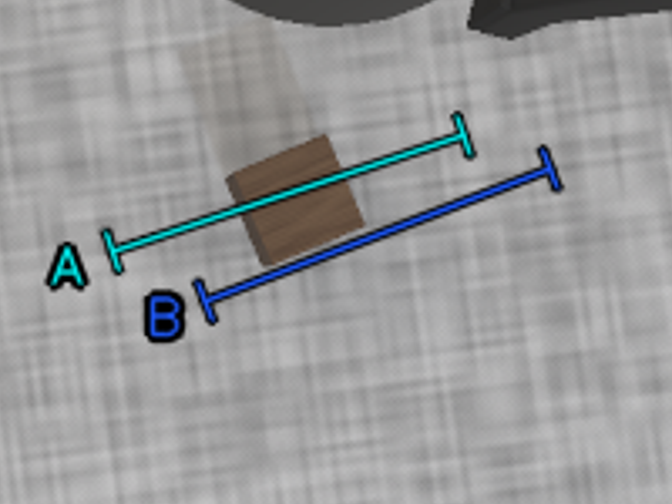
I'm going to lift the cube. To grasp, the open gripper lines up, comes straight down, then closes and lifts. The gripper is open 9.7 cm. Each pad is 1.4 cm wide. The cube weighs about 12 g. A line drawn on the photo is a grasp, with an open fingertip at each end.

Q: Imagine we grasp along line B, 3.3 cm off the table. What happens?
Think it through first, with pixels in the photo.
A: Open fingertips: (205, 301) and (549, 169)
Way in: clear.
Between the pads: nothing. They close 0.6 cm short of it.
Answer: The fingers miss it, and close on air.
